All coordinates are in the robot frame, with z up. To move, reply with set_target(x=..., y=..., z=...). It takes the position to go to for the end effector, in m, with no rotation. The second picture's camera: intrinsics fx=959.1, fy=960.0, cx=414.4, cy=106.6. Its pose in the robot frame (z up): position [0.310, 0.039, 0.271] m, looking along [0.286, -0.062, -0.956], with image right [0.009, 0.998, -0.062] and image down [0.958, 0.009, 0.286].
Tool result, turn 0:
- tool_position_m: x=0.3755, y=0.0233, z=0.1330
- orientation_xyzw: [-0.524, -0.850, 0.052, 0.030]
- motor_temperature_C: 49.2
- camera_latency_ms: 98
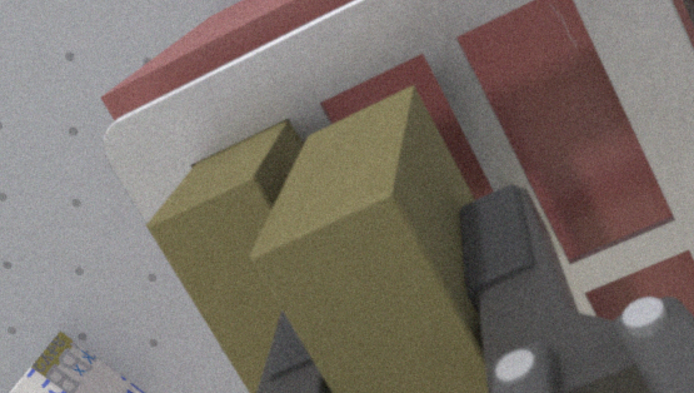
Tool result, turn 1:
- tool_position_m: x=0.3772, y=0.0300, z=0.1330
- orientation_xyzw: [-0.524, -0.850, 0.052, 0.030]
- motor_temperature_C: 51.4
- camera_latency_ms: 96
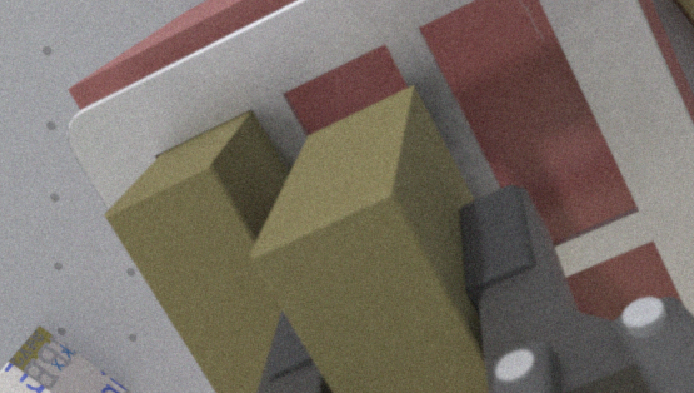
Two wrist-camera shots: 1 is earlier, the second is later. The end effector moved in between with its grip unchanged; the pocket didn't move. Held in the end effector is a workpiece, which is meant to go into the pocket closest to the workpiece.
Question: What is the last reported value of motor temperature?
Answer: 51.4 C
